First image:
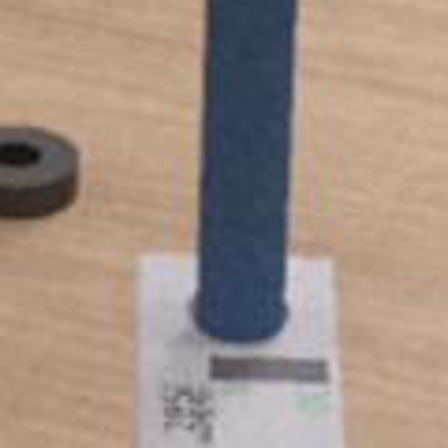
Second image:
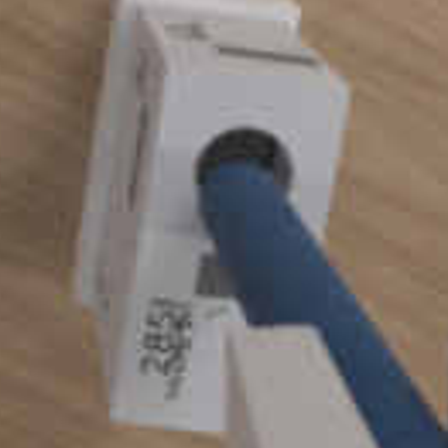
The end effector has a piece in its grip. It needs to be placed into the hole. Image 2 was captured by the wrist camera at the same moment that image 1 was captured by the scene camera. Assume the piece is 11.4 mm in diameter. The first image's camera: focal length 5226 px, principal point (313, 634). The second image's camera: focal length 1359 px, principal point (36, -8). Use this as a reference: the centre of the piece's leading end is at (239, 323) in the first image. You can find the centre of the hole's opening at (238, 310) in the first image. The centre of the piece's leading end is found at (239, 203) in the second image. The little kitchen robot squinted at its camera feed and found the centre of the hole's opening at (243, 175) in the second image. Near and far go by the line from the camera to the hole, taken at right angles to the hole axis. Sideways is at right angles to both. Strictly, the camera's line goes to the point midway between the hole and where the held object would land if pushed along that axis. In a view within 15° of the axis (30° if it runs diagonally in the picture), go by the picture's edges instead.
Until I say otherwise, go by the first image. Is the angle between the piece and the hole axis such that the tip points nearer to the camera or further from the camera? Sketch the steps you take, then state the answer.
Tip at (239, 323)
30 mm back along its center line: (247, 105)
If it were straight, that would be at (249, 109)
The difference has a component of 4.5 px further from the camera
At about 3.84 px/mm, that's 4.5 / 3.84 = 1.2 mm
Its rear end leans asin(1.2 / 30) = 2° that way, so its tip points nearer to the camera
Answer: Nearer
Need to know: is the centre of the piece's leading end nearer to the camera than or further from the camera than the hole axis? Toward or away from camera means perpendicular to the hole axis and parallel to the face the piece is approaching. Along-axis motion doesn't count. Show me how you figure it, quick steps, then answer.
The first image: tip at (239, 323), hole at (238, 310)
The second image: tip at (239, 203), hole at (243, 175)
Let g be the gap along the axis, d the offset away from the first image's camera, and s the offset to the right in the first image
s ≈ 0.2 mm
In the first image it looks -1.6 mm out along the axis: 0.87 g + 0.5 d = -1.6
In the second image it looks 3.1 mm out along the axis: 0.35 g - 0.73 d + 0.59 s = 3.1
Solving: g = 0.4 mm, d = -3.9 mm
Answer: Nearer
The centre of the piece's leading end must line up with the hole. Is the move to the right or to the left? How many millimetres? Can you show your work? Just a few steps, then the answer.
Tip at (239, 323), hole at (238, 310)
Gap along the axis ≈ 0.4 mm
Pushed straight in, it lands at (239, 325)
Its miss has a component of 1.6 px to the right
Scale that way ≈ 7.99 px/mm
Offset = 1.6 / 7.99 = 0.2 mm
Answer: Left, 0.2 mm
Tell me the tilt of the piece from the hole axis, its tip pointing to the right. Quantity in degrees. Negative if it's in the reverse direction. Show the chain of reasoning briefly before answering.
Tip at (239, 323)
30 mm back along its center line: (247, 105)
If it were straight, that would be at (249, 109)
The difference has a component of 2.3 px to the left
At about 8.22 px/mm, that's 2.3 / 8.22 = 0.3 mm
Its rear end leans asin(0.3 / 30) = 1° that way, so its tip points to the right
Answer: 1
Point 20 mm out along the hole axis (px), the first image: (245, 169)
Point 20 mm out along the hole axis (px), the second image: (272, 227)
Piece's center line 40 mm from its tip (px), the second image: (302, 315)
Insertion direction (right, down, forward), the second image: [-0.02, -0.18, 0.98]
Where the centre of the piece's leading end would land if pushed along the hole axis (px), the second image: (239, 202)
